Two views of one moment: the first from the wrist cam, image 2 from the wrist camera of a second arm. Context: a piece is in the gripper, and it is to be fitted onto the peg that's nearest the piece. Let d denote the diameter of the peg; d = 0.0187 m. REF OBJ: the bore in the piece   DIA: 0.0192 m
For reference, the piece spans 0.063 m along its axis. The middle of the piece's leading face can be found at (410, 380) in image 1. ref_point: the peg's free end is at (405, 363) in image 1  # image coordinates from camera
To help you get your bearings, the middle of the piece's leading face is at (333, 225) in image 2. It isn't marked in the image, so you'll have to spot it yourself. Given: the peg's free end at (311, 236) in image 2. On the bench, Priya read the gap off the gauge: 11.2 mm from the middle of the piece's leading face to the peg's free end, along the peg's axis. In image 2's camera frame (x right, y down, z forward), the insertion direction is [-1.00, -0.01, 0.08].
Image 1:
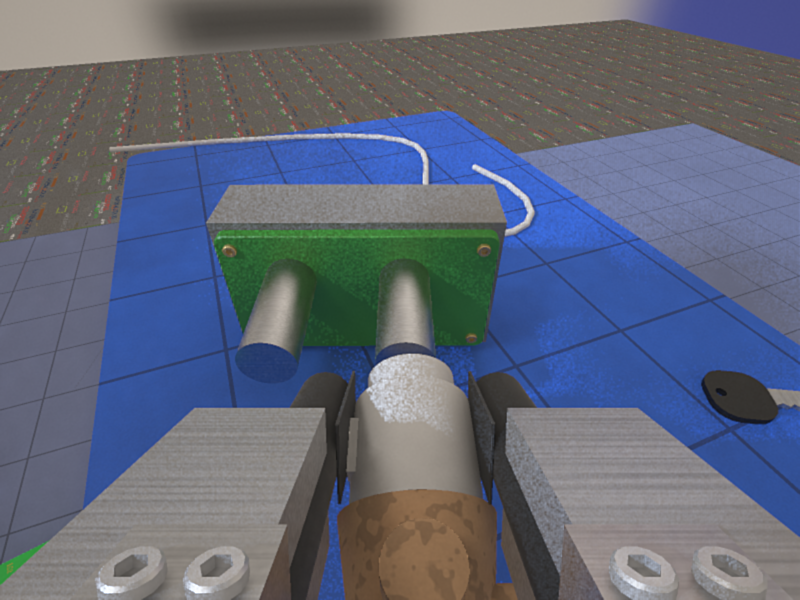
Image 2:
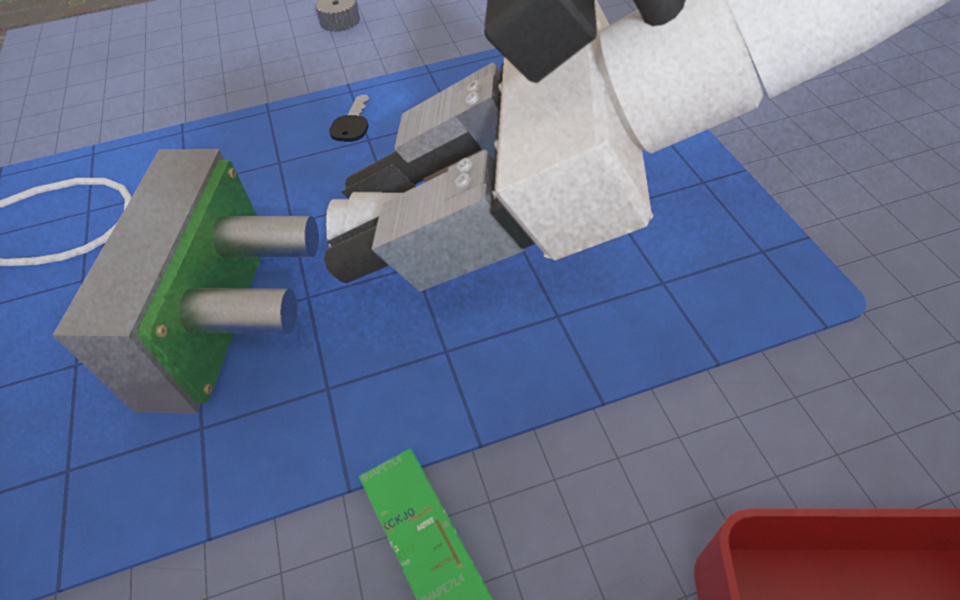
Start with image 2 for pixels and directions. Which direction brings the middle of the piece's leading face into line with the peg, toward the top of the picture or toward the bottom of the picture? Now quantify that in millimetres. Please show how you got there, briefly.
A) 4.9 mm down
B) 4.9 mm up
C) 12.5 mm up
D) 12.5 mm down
Leading end at (333, 225), peg at (311, 236)
Gap along the axis ≈ 11.2 mm
Pushed straight on, it lands at (309, 225)
Its miss has a component of 10.9 px toward the top of the picture
Scale that way ≈ 2.23 px/mm
Offset = 10.9 / 2.23 = 4.9 mm
So: A
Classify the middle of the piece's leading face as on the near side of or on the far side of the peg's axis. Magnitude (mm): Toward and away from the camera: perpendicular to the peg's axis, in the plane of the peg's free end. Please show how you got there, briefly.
Image 2: leading end at (333, 225), peg at (311, 236)
Image 1: leading end at (410, 380), peg at (405, 363)
Let g be the gap along the axis, d the offset away from image 2's camera, and s the offset downward in image 2
s ≈ -4.9 mm
In image 2 it looks 9.4 mm out along the axis: 0.94 g + 0.34 d = 9.4
In image 1 it looks 1.3 mm across the axis (right is positive): 0.68 d - 0.73 s = 1.3
Solving: g = 11.2 mm, d = -3.3 mm
So: near side, 3.3 mm
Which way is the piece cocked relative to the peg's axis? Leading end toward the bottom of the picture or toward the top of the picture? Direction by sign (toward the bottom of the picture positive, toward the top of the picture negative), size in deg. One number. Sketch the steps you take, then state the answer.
Leading end at (333, 225)
10 mm back along its center line: (355, 226)
If it were straight, that would be at (355, 225)
The difference has a component of 0.4 px toward the bottom of the picture
At about 2.26 px/mm, that's 0.4 / 2.26 = 0.2 mm
Its back end leans asin(0.2 / 10) = 1° that way, so its leading end points toward the top of the picture
So: -1
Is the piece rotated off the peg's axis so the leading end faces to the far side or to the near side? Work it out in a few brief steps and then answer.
Leading end at (333, 225)
10 mm back along its center line: (355, 226)
If it were straight, that would be at (355, 225)
The difference has a component of 0.3 px to the far side
At about 0.63 px/mm, that's 0.3 / 0.63 = 0.5 mm
Its back end leans asin(0.5 / 10) = 3° that way, so its leading end points to the near side
So: near side
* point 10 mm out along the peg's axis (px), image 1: (405, 389)
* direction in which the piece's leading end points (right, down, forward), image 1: [-0.02, -0.69, 0.73]
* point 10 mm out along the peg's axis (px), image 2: (333, 236)
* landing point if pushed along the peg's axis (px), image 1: (409, 350)
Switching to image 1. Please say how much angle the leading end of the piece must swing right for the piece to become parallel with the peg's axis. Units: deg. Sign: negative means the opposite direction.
1
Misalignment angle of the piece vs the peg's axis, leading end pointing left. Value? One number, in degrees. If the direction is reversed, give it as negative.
1
